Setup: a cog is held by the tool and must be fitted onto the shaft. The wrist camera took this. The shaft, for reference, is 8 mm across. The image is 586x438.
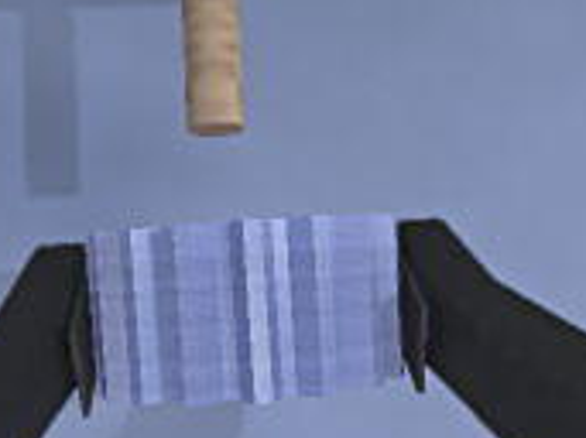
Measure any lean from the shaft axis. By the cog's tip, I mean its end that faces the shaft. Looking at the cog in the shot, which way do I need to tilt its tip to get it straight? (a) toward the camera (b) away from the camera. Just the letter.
b
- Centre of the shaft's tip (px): (215, 129)
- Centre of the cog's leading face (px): (239, 226)
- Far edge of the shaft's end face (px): (216, 136)
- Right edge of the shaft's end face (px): (244, 128)
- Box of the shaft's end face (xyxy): [187, 121, 244, 136]
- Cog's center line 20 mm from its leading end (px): (249, 369)
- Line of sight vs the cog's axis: 88 deg
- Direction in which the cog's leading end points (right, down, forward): [-0.07, -1.00, -0.07]
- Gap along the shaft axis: 13.6 mm
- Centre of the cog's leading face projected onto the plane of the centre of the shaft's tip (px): (235, 128)
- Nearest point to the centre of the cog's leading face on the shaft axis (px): (220, 227)
